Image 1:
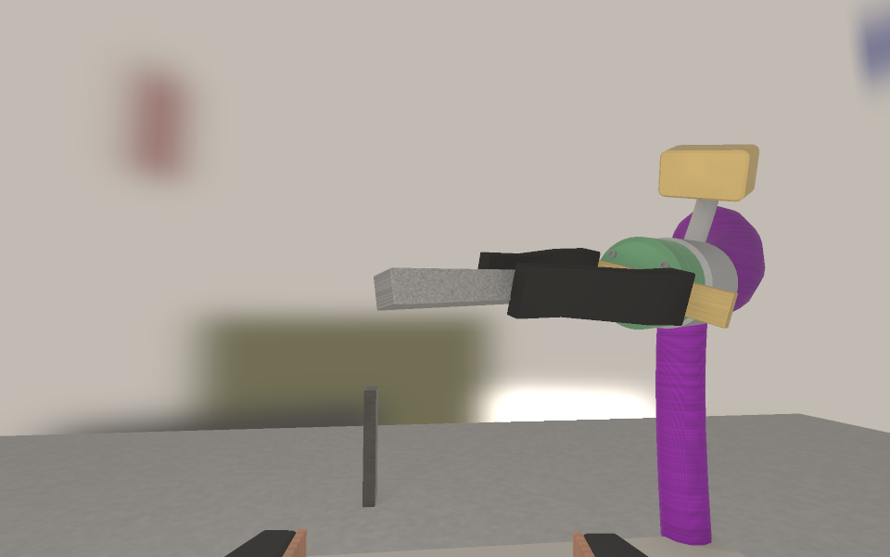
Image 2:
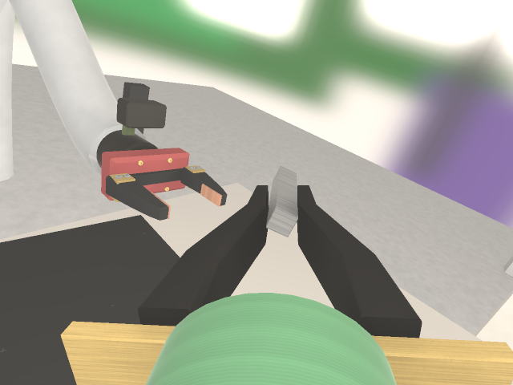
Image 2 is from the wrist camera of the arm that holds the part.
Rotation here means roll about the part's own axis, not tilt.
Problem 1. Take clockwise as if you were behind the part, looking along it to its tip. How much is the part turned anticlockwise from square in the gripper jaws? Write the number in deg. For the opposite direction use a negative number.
-26
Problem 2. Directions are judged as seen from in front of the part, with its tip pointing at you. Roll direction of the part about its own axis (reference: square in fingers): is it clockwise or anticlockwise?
anticlockwise
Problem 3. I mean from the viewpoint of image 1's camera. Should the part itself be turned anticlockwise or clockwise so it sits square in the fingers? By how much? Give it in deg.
clockwise, 26 degrees
